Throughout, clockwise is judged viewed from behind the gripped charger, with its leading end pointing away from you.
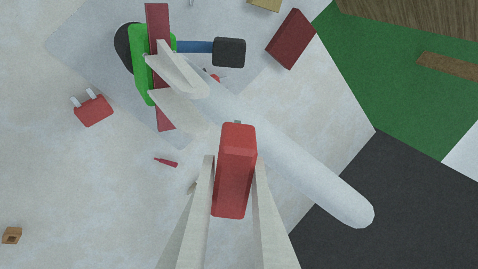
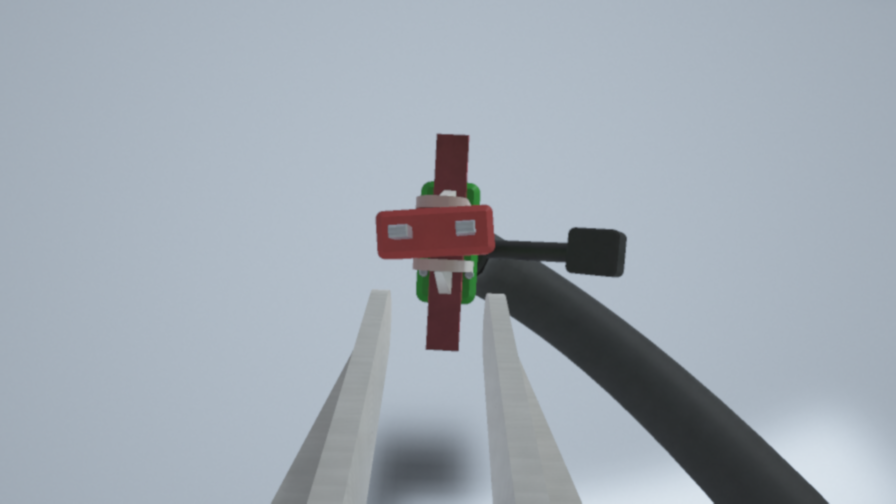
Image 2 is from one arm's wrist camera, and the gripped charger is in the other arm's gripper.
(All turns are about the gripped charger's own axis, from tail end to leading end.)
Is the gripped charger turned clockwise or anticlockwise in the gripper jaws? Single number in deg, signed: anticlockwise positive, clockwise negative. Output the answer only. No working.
-6
